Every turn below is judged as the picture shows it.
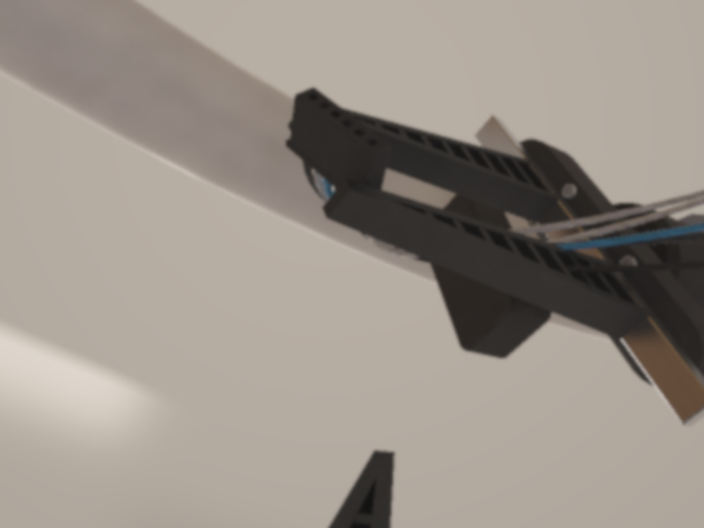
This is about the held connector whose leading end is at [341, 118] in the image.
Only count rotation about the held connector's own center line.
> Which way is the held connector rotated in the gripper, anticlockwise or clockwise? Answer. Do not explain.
anticlockwise

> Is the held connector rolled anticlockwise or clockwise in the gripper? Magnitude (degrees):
anticlockwise, 25°
